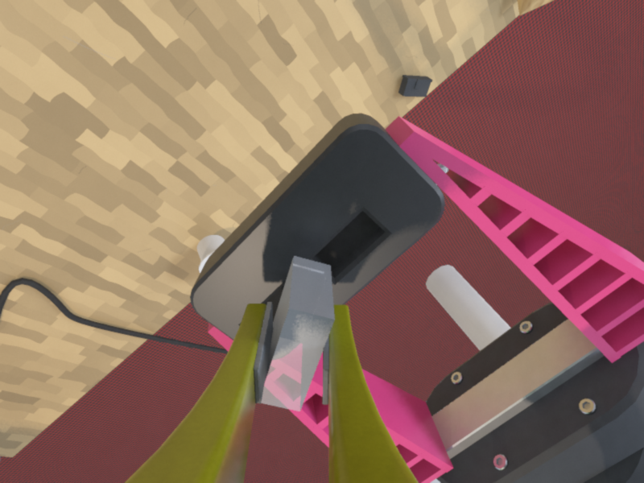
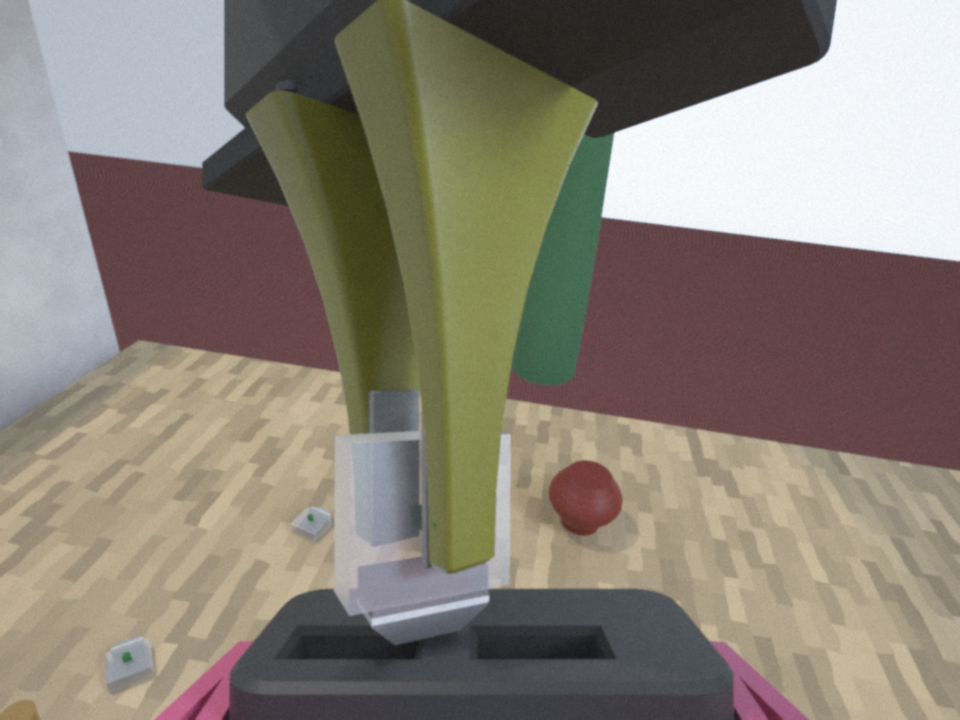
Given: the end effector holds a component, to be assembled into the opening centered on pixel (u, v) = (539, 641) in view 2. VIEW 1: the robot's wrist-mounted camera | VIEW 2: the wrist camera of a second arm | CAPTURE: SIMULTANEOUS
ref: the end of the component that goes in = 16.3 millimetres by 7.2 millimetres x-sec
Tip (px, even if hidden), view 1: (299, 289)
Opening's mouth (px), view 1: (348, 247)
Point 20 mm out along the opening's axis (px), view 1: (354, 291)
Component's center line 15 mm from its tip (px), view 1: (296, 326)
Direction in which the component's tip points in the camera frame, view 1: [-0.02, -0.41, 0.91]
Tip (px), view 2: (423, 630)
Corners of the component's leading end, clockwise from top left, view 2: (385, 631), (448, 618), (460, 630), (395, 645)
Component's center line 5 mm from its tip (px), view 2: (423, 594)
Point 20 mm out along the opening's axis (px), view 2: (539, 492)
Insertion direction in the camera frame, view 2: [0.00, 1.00, -0.01]
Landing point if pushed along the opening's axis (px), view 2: (423, 638)
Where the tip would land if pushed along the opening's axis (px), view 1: (299, 287)

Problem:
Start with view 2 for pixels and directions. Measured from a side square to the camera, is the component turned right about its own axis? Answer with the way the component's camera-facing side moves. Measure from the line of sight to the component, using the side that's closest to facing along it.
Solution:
Yes

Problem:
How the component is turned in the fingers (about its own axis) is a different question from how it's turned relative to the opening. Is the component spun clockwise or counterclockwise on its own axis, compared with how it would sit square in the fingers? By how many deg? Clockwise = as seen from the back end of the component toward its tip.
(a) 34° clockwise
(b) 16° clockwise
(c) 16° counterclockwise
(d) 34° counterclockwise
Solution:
b

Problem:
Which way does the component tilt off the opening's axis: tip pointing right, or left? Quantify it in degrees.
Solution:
0°

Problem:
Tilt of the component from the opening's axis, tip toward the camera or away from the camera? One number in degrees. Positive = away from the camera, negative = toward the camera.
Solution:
1

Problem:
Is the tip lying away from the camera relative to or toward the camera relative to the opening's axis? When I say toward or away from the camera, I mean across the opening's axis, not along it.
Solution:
Away

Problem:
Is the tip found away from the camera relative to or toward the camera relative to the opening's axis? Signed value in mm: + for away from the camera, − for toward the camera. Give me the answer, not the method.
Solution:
1.0

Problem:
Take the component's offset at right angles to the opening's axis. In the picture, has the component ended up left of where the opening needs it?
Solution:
Yes

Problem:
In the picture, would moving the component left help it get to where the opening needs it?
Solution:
No

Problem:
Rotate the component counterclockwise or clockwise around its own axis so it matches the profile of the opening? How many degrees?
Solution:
27° clockwise

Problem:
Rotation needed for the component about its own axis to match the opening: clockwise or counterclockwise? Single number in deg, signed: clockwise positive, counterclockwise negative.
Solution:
27

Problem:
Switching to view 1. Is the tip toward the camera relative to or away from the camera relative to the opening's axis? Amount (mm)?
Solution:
10.5 mm away

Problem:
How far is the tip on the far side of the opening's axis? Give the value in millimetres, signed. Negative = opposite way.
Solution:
10.5
